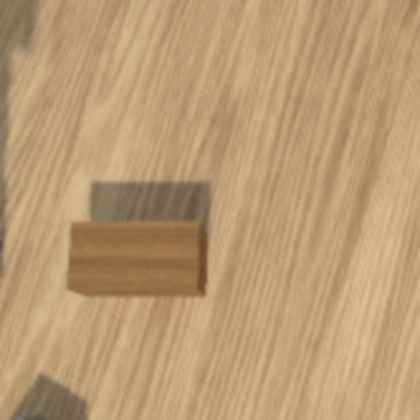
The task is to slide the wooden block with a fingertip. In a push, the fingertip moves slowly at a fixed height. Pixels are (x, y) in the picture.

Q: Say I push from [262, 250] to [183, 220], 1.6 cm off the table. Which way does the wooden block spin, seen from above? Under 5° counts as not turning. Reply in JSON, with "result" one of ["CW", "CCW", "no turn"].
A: {"result": "CCW"}
